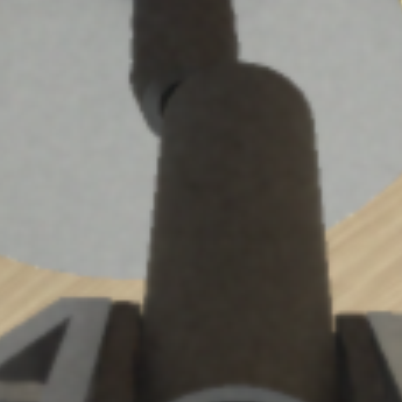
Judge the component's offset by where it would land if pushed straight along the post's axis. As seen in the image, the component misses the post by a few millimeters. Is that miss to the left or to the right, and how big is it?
To the right, 4.1 mm
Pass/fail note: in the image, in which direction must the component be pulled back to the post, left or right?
Left
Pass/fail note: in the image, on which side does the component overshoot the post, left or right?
Right
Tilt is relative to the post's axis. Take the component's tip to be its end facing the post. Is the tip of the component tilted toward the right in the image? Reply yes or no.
yes
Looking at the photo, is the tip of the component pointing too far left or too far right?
It's pointing too far right.
